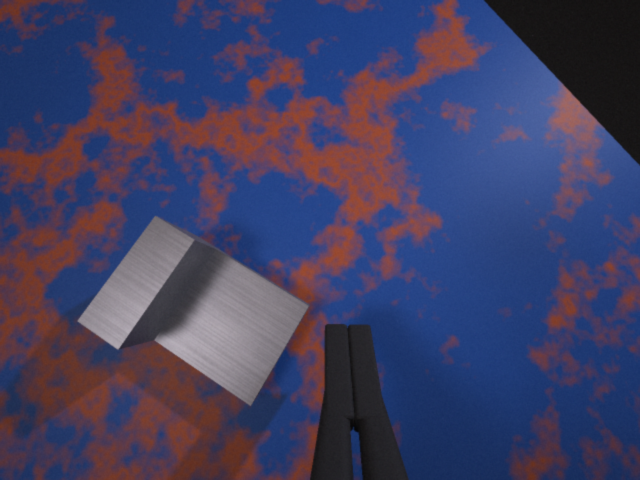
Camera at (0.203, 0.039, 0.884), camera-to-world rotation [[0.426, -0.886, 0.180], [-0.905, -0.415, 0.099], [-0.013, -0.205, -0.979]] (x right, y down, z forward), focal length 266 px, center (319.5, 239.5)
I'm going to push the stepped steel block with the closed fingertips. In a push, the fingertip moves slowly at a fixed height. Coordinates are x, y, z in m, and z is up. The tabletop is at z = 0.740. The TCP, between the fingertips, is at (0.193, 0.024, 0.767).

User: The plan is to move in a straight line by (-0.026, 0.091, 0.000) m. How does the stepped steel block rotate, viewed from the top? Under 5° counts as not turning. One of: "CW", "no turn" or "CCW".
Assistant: no turn

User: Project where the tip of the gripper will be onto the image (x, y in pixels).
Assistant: (131, 294)

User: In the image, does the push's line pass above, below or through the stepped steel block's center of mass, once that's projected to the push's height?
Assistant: Through it

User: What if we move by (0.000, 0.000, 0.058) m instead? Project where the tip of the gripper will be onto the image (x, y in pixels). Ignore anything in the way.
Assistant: (371, 369)

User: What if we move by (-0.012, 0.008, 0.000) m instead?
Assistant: (316, 349)

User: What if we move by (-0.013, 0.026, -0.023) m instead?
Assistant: (285, 326)

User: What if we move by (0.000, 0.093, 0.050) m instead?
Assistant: (47, 201)

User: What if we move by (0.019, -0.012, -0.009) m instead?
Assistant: (386, 303)

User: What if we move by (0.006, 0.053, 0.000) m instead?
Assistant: (242, 264)
